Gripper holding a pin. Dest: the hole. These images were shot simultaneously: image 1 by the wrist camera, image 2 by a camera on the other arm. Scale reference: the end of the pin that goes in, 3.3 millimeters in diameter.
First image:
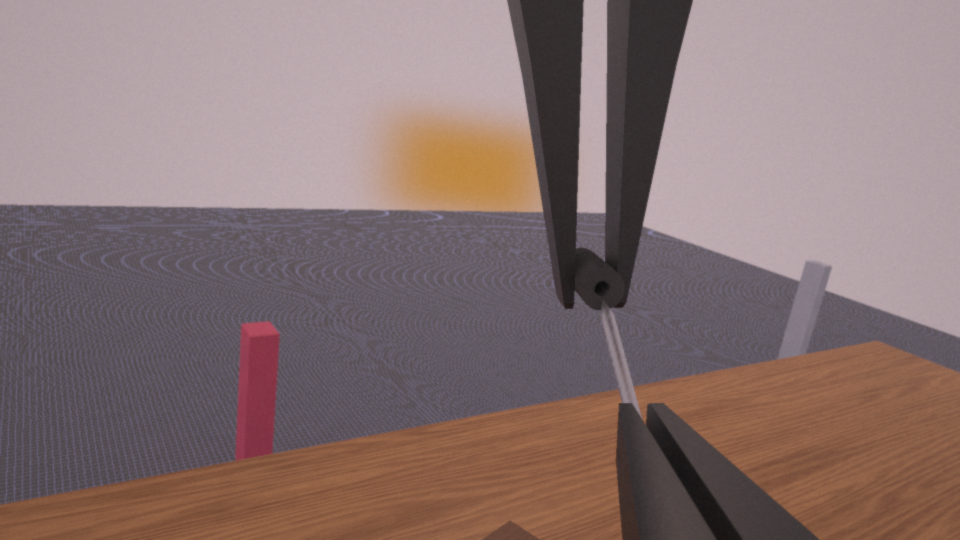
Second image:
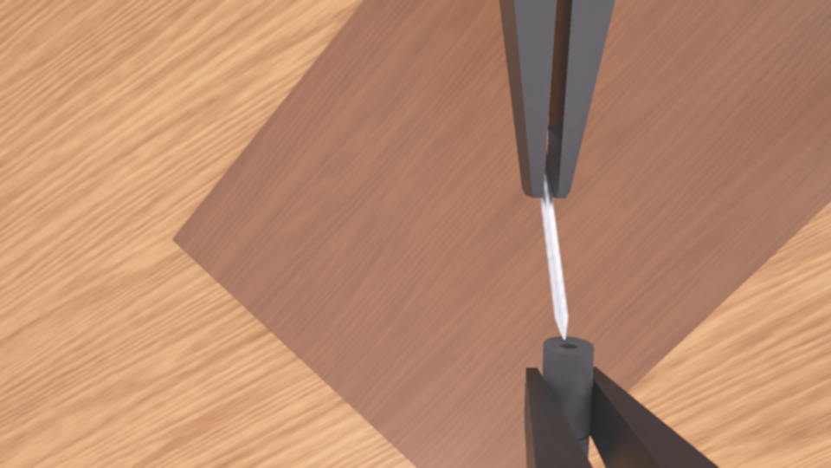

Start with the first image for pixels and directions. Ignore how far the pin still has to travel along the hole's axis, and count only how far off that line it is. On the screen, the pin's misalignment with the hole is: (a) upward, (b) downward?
(b) downward
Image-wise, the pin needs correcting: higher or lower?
Higher
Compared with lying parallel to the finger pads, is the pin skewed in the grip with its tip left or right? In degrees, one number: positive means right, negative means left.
-3
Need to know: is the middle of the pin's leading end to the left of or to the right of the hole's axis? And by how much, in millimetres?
0 mm
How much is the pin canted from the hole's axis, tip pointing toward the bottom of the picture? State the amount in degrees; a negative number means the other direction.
-33
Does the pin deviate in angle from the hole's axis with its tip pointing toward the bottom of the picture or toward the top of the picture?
Up
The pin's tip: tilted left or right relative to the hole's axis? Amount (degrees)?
Left, 1°
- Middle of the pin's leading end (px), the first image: (603, 300)
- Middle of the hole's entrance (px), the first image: (602, 289)
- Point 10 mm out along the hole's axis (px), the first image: (612, 299)
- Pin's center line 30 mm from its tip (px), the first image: (629, 400)
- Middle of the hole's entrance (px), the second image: (568, 345)
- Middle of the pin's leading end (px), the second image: (564, 339)
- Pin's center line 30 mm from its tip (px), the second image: (549, 220)
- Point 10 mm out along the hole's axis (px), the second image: (570, 302)
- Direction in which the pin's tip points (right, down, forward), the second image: [0.03, 0.93, -0.37]
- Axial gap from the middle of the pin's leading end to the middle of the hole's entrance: 0 mm
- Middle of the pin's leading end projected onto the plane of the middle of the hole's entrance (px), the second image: (564, 340)
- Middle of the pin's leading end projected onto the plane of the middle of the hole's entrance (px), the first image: (602, 300)
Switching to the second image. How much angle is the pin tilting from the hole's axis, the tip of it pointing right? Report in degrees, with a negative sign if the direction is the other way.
+9
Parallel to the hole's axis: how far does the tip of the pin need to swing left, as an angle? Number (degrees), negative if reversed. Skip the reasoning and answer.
+9
